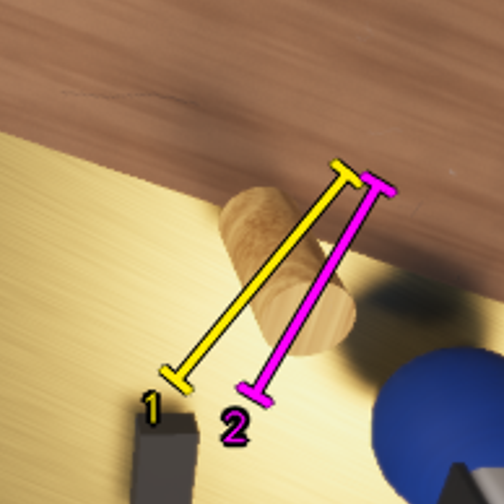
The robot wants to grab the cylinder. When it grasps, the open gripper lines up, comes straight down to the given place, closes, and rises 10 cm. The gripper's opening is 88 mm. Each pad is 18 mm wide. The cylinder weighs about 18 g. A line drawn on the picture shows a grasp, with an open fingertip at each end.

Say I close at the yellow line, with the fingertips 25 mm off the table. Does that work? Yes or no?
Yes
